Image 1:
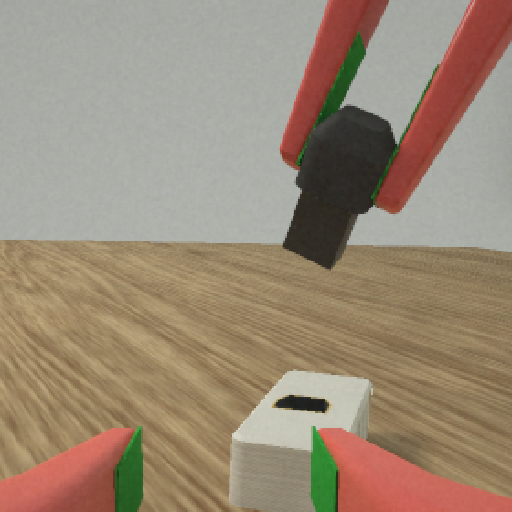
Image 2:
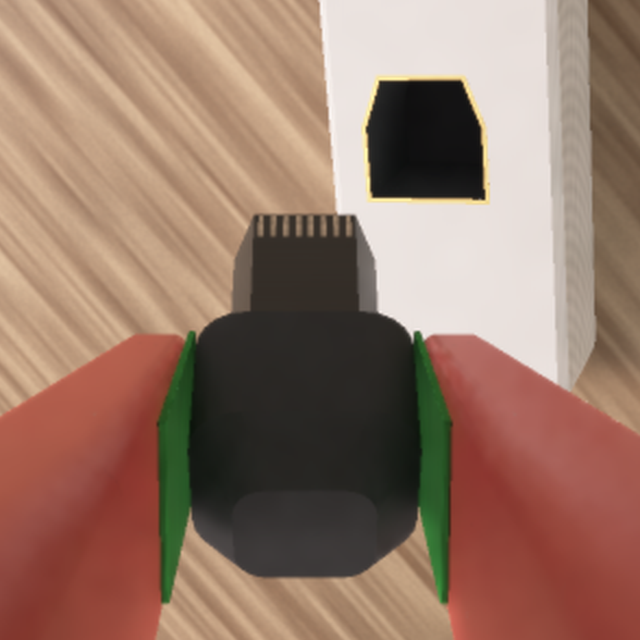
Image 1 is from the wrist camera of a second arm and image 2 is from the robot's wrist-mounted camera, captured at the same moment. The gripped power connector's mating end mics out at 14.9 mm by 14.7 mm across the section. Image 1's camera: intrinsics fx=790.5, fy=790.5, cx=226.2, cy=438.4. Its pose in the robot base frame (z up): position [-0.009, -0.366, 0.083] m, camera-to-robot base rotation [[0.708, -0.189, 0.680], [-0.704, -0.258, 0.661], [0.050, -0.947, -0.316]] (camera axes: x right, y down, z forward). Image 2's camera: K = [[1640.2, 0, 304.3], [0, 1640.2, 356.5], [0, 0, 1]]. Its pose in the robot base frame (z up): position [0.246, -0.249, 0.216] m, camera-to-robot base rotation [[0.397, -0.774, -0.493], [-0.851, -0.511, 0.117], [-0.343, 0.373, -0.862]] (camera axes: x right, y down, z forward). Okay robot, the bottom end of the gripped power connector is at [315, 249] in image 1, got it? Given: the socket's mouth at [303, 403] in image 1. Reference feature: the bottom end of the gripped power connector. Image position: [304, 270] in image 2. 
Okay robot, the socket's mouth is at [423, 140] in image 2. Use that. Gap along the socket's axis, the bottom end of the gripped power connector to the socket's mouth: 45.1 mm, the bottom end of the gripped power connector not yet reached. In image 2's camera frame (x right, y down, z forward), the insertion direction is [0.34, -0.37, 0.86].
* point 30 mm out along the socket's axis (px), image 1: [312, 302]
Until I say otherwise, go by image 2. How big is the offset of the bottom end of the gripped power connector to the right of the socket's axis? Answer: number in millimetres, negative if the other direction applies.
0.3
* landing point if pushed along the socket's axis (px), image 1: [302, 405]
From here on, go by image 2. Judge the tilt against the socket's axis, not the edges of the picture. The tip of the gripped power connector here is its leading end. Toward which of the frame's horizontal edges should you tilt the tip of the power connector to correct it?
Toward the bottom edge
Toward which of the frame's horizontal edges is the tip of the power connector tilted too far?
Toward the top edge
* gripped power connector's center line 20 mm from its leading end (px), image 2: [304, 400]
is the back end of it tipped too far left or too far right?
right
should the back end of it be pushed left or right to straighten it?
left
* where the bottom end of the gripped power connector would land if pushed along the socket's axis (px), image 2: [425, 155]
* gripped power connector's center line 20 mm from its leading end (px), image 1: [340, 183]
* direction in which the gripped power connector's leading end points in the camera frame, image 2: [0.00, -0.66, 0.75]
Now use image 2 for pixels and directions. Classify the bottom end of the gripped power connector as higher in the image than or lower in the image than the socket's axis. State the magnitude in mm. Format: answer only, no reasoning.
lower, 2.0 mm
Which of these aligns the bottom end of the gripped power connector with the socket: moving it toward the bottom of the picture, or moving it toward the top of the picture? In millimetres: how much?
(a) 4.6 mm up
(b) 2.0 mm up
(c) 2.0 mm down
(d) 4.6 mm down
b
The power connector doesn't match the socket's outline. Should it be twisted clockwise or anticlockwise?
anticlockwise
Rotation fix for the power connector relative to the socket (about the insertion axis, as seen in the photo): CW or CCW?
CCW
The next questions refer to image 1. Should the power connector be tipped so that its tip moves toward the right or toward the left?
Its tip should move toward the right.
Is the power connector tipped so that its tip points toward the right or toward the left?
Its tip points toward the left.
